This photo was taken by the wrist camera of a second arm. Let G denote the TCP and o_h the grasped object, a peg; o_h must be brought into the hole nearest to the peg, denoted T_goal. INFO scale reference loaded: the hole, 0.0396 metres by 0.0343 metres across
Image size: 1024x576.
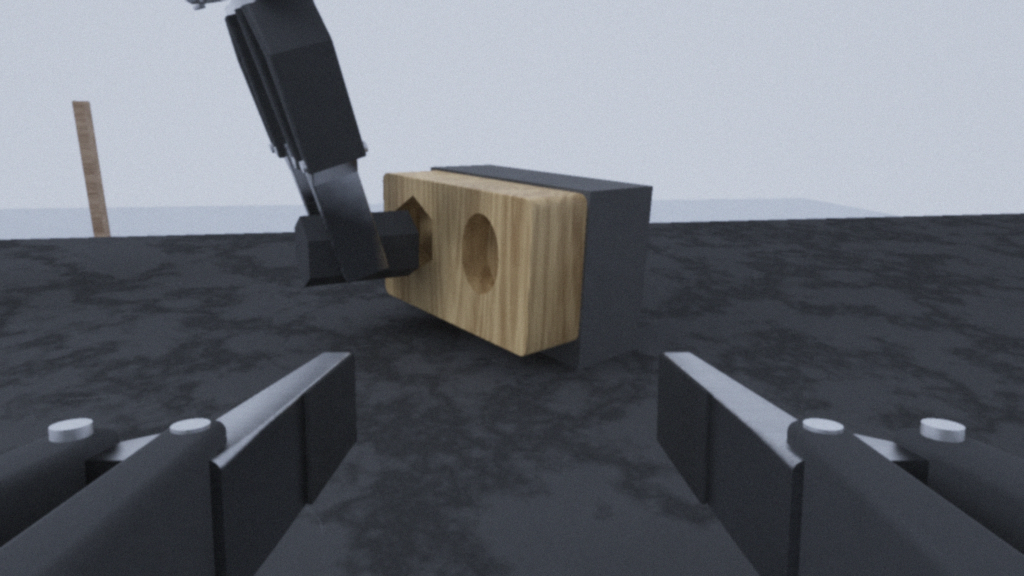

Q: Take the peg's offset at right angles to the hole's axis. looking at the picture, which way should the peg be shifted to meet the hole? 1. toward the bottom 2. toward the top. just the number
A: 2
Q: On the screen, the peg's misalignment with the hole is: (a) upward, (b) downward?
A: (b) downward
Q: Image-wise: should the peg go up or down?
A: Up
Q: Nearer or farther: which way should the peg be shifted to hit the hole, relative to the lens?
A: Nearer
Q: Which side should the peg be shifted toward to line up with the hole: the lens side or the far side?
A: the lens side
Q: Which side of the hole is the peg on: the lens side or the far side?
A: the far side
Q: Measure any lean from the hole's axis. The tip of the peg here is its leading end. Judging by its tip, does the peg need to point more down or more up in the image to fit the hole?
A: up
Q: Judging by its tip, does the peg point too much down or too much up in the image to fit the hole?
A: down
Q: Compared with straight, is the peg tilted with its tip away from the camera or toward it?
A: It's tilted with its tip toward the camera.
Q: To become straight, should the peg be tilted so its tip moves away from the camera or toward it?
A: It should be tilted so its tip moves away from the camera.
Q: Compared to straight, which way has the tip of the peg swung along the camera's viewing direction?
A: Toward the camera
